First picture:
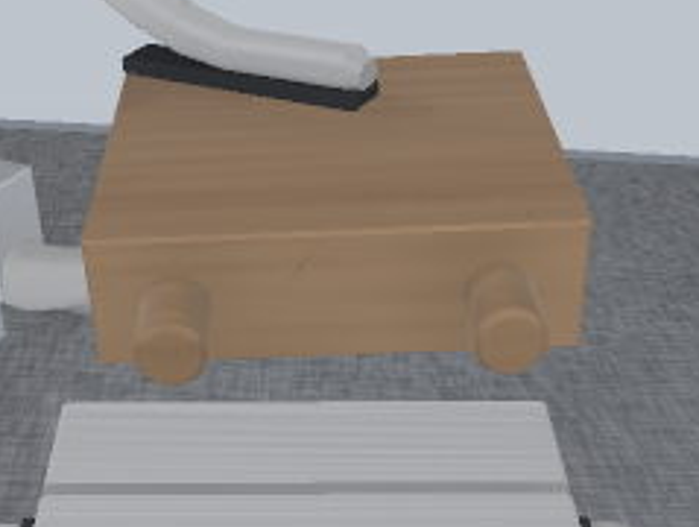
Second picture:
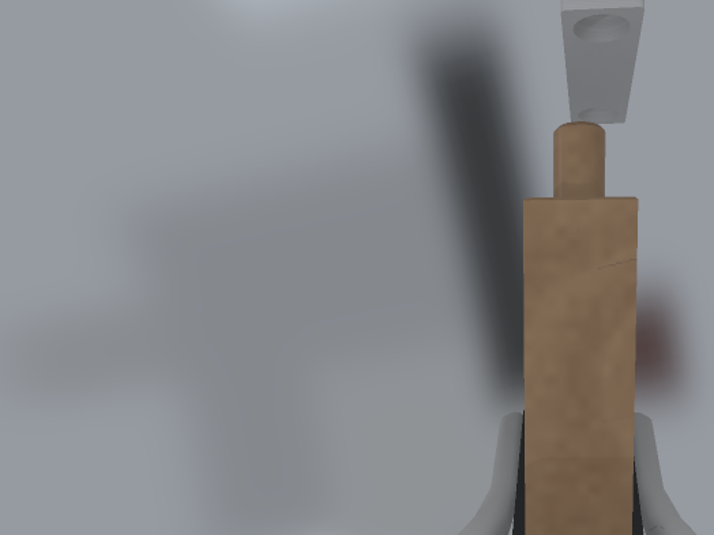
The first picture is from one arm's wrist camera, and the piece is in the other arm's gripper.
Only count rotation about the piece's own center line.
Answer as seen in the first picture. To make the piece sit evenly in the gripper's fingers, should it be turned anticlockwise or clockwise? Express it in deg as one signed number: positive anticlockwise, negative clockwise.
0
